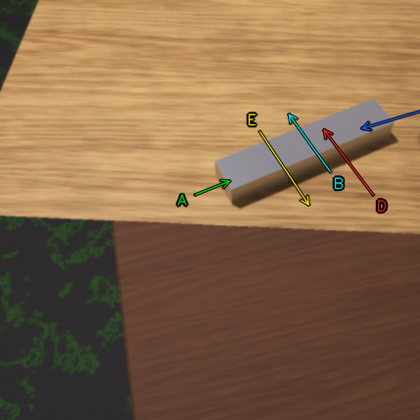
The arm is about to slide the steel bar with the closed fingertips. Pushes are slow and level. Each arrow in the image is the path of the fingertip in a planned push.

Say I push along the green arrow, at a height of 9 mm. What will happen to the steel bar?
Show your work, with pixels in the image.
The push goes from (195, 194) to (229, 181).
In the image, it goes mostly right.
The center of mass is at (305, 149).
The push's line passes through the center of mass.
Pushing right, through the center of mass, slides it with almost no turn.
Answer: It slides along with almost no turn.
